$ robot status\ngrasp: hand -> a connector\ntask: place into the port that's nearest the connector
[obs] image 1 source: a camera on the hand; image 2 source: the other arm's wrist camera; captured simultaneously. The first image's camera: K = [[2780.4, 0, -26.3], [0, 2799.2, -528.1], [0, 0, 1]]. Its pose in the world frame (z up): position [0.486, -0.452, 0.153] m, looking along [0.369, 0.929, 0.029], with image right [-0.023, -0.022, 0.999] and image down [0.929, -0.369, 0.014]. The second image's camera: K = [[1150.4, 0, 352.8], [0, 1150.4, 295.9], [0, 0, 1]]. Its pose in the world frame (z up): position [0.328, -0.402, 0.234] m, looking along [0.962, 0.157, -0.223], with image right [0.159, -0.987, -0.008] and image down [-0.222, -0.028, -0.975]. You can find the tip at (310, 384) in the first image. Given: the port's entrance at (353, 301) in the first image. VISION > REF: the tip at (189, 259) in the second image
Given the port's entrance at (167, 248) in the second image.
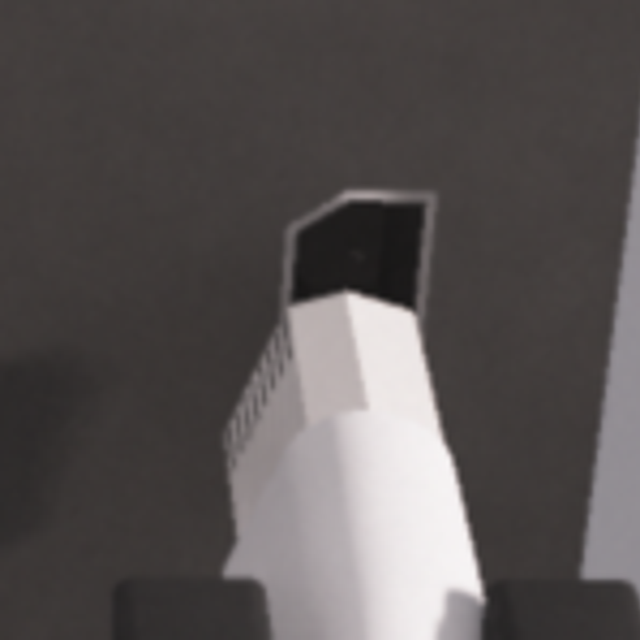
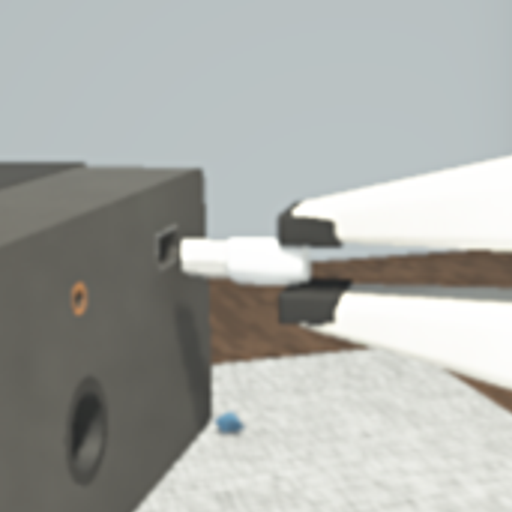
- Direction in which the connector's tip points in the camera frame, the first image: [0.00, -0.38, 0.92]
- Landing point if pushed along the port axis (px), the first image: (299, 331)
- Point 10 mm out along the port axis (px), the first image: (378, 412)
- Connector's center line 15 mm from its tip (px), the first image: (341, 569)
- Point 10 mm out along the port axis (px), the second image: (206, 248)

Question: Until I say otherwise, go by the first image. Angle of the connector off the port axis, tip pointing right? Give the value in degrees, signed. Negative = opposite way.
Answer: 1

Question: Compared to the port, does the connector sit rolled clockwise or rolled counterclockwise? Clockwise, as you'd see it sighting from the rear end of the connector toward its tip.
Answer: Clockwise
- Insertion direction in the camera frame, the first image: [-0.02, -0.37, 0.93]

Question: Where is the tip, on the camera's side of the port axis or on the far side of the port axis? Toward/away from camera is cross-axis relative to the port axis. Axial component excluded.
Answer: Far side

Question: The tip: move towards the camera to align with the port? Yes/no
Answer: Yes

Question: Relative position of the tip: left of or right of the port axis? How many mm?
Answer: Left, 4 mm
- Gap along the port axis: 5 mm
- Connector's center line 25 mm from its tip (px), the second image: (287, 263)
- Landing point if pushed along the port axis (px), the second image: (170, 259)
